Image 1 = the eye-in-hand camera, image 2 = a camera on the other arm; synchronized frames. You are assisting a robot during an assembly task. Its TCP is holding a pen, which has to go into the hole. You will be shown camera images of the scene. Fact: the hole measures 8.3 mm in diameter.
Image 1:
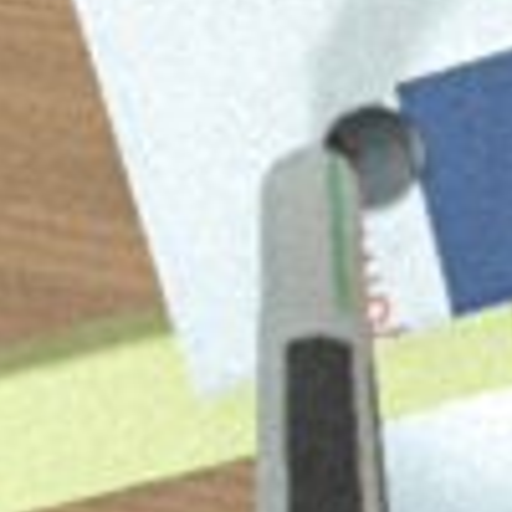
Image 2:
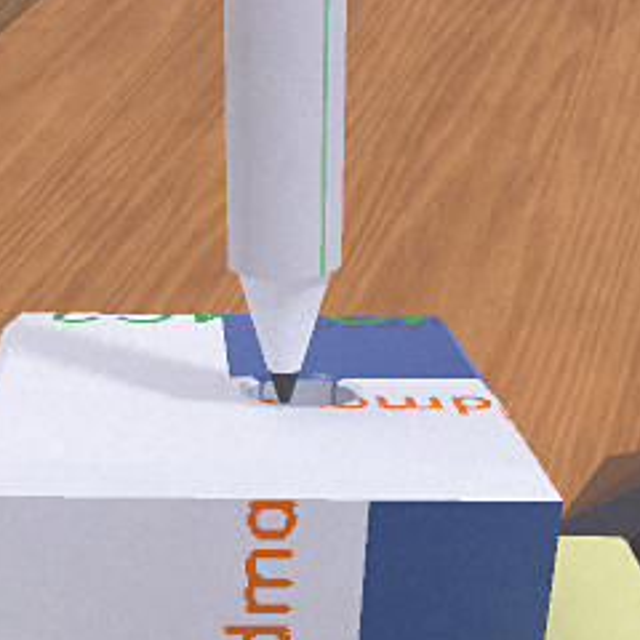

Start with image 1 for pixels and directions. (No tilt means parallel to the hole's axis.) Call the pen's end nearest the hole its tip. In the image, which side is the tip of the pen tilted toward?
Right
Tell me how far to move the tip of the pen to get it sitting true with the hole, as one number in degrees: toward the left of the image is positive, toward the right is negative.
3°
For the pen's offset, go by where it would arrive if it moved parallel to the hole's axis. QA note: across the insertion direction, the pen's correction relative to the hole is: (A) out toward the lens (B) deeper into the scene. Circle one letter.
B
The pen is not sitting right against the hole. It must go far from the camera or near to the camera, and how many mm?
Far from the camera, by 1.8 mm.
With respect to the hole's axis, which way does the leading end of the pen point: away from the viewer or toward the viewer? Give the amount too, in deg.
away, 3 degrees
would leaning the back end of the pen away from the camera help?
yes
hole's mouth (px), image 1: [372, 159]
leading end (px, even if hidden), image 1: [307, 160]
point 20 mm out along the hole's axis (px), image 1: [400, 243]
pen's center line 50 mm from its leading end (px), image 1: [316, 375]
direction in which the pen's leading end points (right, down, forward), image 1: [0.03, -0.52, 0.85]
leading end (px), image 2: [284, 401]
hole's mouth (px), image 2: [301, 388]
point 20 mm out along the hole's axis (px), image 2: [316, 106]
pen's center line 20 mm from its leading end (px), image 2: [284, 111]
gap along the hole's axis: 0.5 mm
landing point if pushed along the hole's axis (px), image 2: [283, 408]
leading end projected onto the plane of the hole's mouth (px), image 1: [307, 158]
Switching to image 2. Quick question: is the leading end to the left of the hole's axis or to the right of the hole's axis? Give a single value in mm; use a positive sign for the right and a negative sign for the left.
-1.2
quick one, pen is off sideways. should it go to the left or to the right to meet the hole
to the right
